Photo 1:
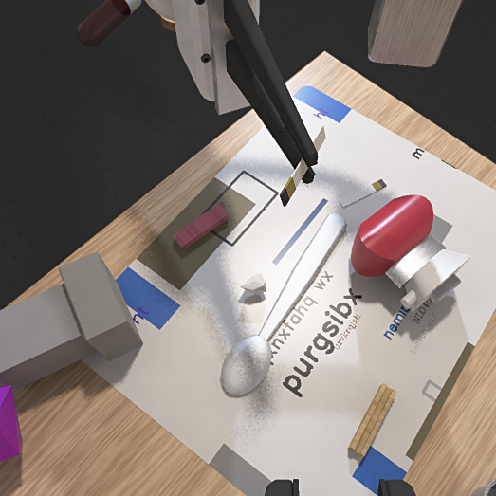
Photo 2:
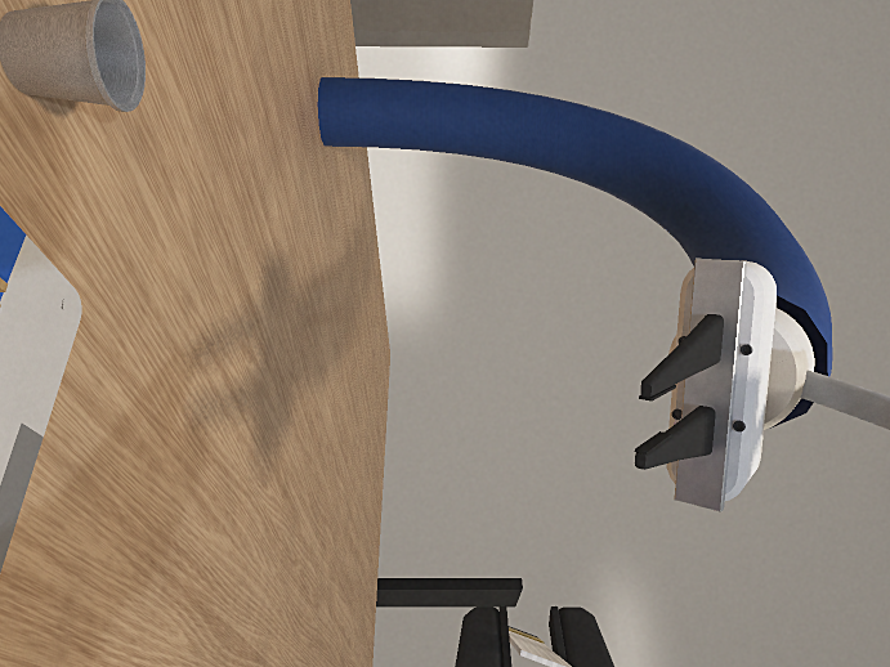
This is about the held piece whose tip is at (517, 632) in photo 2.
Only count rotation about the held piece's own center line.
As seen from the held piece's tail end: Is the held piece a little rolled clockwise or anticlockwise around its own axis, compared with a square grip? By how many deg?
clockwise, 18.6 degrees

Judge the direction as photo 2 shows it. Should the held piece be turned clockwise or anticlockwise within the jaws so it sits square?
anticlockwise

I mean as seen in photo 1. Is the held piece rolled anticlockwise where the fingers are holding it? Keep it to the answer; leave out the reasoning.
yes

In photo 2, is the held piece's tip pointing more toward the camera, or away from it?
away
